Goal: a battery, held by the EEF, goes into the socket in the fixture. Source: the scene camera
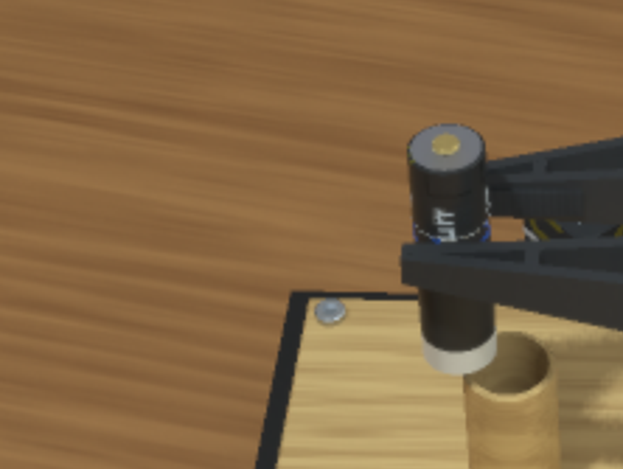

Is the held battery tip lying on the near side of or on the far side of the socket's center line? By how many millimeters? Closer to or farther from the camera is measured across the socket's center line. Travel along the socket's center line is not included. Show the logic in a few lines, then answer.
Tip at (459, 349), socket at (509, 364)
Gap along the axis ≈ 4.1 mm
Pushed straight in, it lands at (461, 364)
Its miss has a component of 4.0 px to the far side
Scale that way ≈ 3.87 px/mm
Offset = 4.0 / 3.87 = 1.0 mm
Answer: 1.0 mm to the far side
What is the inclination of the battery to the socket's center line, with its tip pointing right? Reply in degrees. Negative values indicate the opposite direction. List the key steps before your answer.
Tip at (459, 349)
50 mm back along its center line: (446, 147)
If it were straight, that would be at (445, 154)
The difference has a component of 1.2 px right
At about 5.59 px/mm, that's 1.2 / 5.59 = 0.2 mm
Its back end leans asin(0.2 / 50) = 0° that way
Answer: 0
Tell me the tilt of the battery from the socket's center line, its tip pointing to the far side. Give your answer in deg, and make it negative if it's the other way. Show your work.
Tip at (459, 349)
50 mm back along its center line: (446, 147)
If it were straight, that would be at (445, 154)
The difference has a component of 7.3 px to the far side
At about 3.75 px/mm, that's 7.3 / 3.75 = 1.9 mm
Its back end leans asin(1.9 / 50) = 2° that way, so its tip points to the near side
Answer: -2
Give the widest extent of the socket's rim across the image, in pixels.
81
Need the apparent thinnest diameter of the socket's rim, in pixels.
60
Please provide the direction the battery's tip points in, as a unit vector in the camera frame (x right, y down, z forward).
[0.02, 0.83, 0.56]
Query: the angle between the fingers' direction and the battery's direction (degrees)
90
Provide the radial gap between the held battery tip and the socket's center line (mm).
9.2
